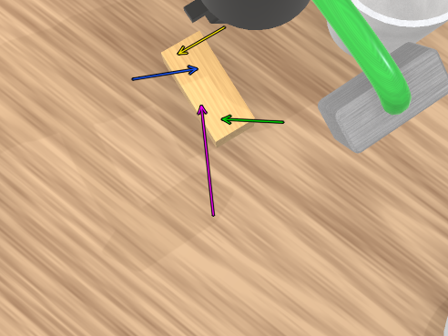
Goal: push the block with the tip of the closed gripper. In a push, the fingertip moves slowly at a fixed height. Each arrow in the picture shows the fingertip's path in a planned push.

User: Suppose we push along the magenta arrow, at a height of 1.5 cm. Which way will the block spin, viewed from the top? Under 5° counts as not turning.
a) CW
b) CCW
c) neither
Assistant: b
